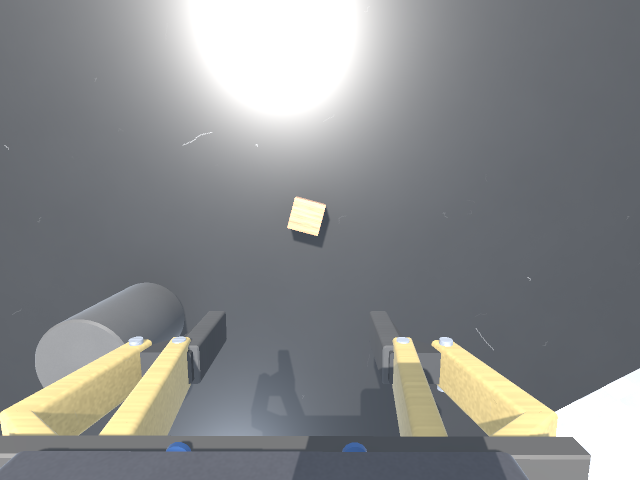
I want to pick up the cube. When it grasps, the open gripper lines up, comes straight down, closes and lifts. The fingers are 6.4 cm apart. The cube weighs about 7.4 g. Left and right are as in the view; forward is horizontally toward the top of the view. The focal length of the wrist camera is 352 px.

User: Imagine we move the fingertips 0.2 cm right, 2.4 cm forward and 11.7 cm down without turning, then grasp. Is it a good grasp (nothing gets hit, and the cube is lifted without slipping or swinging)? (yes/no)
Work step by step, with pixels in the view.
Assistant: Open fingertips: (268, 236) and (351, 236)
Their height above the table: 1.1 cm
Way in: clear.
The fingers overlap it by 1.3 cm from their tips.
They meet a corner or a slope.
That's too steep for friction to hold.
Answer: no

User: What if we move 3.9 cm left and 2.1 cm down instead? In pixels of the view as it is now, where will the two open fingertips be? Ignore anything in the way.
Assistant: (161, 309) and (287, 309)

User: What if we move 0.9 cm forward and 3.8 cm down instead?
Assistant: (244, 284) and (360, 284)
